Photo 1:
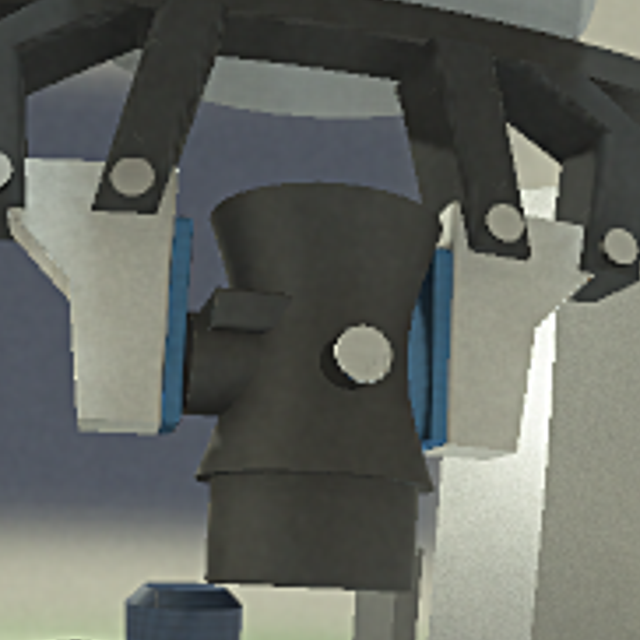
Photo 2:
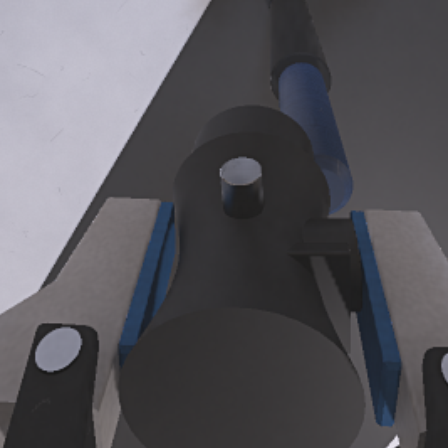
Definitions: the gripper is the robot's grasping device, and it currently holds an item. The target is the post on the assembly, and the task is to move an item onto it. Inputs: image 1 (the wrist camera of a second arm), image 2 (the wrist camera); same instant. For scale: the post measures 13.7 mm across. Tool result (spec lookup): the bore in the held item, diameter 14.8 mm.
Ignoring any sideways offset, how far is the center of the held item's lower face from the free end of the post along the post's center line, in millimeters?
1 mm
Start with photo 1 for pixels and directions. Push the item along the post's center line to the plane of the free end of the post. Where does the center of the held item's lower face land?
(308, 597)
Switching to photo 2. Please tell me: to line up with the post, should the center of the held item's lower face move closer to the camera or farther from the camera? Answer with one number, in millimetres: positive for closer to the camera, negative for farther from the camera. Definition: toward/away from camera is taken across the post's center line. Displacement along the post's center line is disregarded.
-8
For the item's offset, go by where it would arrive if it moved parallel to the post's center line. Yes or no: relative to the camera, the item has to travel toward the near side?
No
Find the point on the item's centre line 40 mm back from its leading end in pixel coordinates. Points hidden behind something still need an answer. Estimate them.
(241, 383)
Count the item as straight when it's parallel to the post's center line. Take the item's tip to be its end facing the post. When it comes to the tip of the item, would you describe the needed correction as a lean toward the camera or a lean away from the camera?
Away
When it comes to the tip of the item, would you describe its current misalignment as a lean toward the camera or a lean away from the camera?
Toward
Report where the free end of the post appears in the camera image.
(319, 191)
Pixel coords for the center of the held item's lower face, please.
(253, 158)
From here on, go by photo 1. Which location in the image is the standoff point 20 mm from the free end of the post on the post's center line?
(195, 413)
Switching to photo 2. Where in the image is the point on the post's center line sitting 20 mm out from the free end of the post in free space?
(333, 271)
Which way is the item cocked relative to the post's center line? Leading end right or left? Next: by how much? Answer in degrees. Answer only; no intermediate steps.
Right, 0.6°
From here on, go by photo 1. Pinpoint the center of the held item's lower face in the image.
(309, 587)
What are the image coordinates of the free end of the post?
(185, 586)
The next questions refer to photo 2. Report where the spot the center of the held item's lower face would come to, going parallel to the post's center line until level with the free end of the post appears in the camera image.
(253, 154)
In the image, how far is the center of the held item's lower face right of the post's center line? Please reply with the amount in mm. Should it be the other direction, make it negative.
-12
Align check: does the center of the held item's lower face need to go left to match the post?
No
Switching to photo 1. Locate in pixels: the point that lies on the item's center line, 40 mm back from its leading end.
(325, 241)
